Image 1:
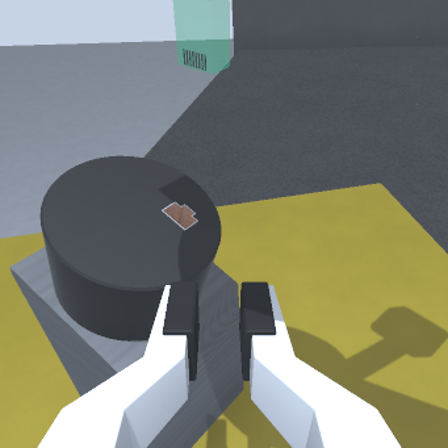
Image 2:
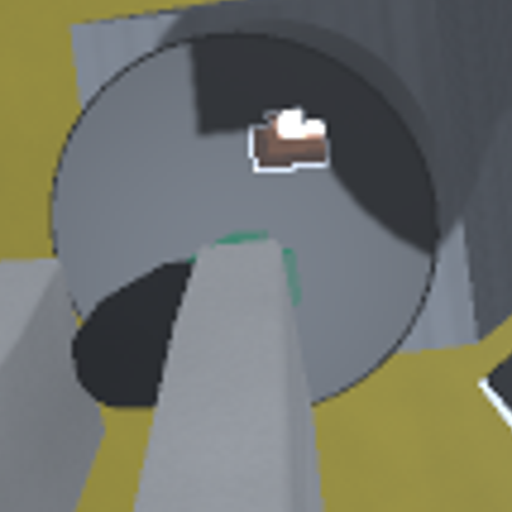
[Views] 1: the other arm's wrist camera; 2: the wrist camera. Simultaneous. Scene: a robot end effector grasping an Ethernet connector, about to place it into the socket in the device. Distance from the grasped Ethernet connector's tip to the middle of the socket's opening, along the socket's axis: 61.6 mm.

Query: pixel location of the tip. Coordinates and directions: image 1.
[203, 66]
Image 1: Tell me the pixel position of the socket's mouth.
[179, 215]
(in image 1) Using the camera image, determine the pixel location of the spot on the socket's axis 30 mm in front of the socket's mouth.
[193, 152]
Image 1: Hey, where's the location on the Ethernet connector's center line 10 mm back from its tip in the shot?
[201, 18]
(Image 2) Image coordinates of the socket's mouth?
[288, 145]
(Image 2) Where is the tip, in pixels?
[256, 274]
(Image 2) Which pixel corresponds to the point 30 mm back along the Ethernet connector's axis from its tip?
[135, 355]
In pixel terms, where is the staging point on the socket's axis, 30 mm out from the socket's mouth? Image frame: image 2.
[263, 176]
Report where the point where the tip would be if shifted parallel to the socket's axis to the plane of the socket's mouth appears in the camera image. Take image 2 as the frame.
[310, 185]
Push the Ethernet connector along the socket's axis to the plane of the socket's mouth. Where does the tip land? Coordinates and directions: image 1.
[172, 228]
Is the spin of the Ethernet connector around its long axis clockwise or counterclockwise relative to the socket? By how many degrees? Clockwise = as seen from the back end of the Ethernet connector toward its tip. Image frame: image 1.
0 degrees
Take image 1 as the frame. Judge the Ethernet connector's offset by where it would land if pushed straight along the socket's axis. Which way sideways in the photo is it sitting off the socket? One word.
left
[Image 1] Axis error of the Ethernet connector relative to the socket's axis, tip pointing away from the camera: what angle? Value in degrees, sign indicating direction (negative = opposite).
-9
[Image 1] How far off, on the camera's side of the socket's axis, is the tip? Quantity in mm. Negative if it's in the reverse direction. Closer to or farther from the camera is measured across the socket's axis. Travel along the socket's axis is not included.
+7.4
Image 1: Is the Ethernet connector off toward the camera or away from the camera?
toward the camera
